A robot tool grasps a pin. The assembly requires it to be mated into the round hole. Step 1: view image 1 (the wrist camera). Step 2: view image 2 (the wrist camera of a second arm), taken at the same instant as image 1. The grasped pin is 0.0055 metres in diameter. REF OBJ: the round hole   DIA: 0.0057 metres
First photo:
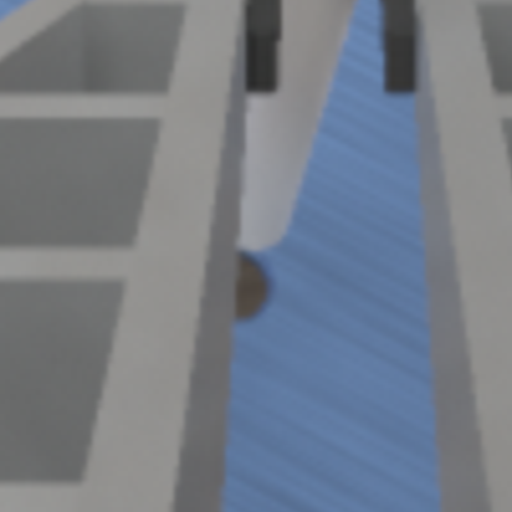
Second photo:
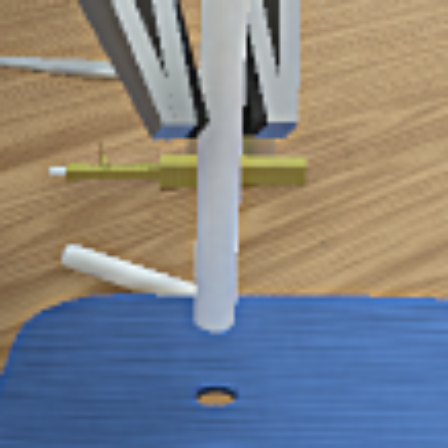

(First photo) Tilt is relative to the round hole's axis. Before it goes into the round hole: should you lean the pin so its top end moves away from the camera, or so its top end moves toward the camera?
toward
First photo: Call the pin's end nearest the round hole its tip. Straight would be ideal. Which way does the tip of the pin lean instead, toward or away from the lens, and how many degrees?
Toward the lens, 9°
